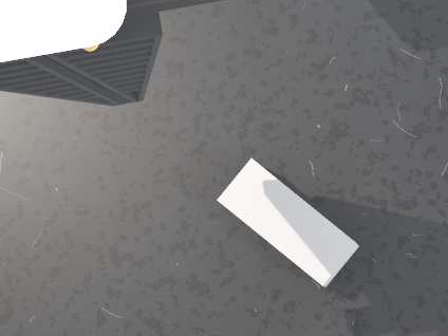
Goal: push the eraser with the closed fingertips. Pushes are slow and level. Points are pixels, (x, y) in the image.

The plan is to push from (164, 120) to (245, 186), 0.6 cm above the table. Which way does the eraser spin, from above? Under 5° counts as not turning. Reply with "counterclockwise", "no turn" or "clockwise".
no turn

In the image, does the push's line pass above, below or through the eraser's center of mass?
Through it

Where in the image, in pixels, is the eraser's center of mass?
(289, 223)

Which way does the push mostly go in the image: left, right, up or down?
right
